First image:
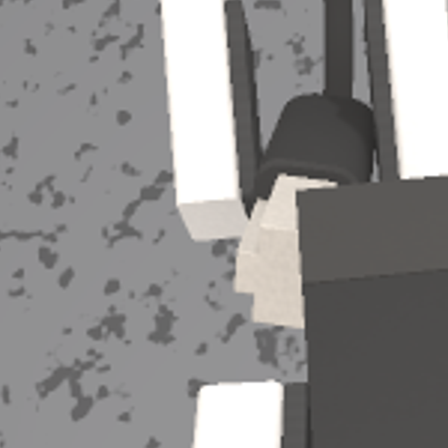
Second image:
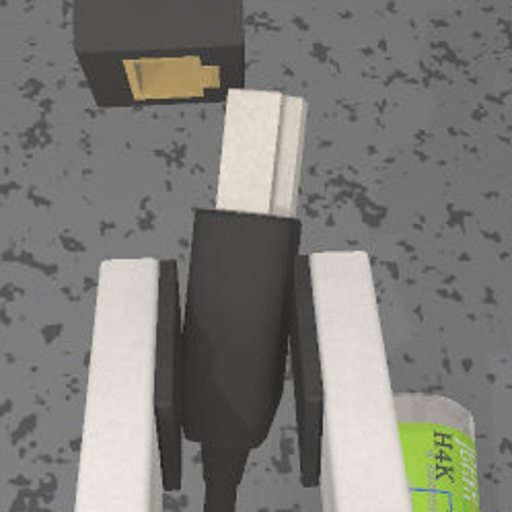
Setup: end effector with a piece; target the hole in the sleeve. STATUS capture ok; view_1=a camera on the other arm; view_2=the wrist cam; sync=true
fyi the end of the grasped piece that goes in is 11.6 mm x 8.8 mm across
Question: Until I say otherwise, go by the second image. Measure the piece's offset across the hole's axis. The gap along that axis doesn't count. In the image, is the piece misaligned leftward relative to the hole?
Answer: No
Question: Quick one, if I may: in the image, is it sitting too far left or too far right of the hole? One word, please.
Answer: right
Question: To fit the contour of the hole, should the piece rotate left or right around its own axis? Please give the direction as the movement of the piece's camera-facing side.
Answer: right
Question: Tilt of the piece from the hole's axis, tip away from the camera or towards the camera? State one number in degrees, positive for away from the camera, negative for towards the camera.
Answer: -12.9
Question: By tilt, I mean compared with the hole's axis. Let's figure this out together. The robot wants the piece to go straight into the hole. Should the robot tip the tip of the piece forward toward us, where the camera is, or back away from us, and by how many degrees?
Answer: Back away from us, 12.9 degrees.
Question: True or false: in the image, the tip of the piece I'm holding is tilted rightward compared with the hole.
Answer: True
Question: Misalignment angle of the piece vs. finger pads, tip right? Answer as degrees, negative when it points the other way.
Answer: 7.9
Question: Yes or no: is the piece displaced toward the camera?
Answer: No
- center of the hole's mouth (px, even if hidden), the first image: [398, 259]
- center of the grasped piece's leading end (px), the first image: [285, 278]
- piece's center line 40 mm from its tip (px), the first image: [327, 149]
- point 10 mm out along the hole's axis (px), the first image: [390, 206]
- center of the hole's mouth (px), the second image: [165, 78]
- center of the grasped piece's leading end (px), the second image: [262, 95]
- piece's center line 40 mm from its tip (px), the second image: [229, 404]
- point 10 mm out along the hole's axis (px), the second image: [168, 156]
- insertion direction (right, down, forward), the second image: [-0.04, -0.99, 0.12]
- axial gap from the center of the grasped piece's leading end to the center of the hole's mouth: 1.9 mm
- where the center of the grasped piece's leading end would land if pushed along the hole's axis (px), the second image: [262, 81]
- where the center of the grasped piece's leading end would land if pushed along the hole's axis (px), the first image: [286, 289]
